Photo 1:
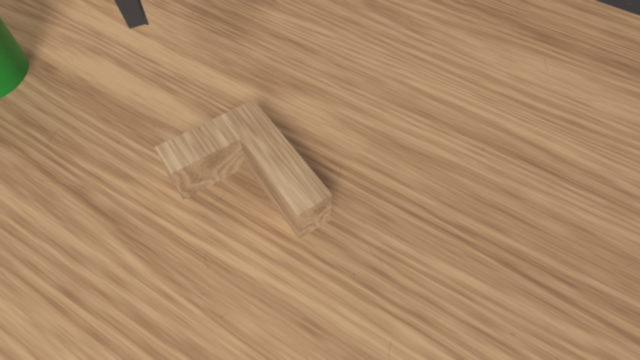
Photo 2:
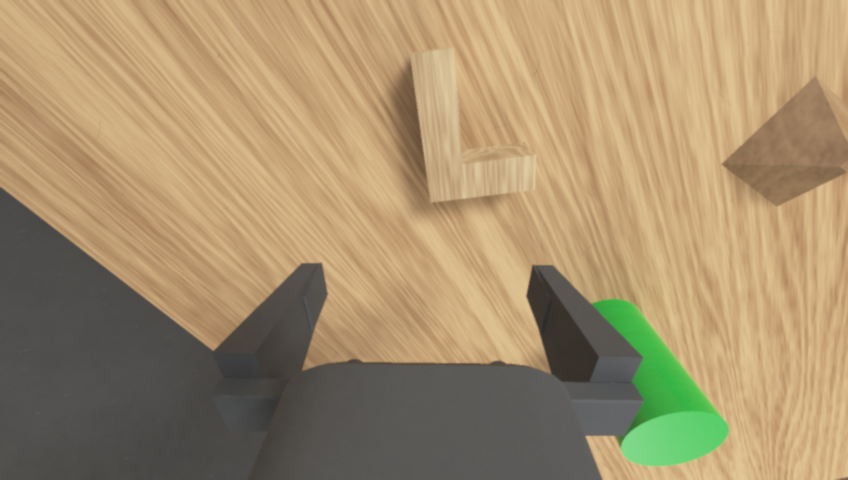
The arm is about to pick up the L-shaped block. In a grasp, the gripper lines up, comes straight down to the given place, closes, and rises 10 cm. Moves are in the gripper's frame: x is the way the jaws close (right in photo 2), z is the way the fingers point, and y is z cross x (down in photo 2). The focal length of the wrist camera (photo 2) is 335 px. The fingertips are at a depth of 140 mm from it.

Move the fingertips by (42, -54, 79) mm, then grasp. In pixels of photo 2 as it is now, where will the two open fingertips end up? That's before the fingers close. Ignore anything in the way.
(427, 109) and (586, 110)

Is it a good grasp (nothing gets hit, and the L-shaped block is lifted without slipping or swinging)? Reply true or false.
false
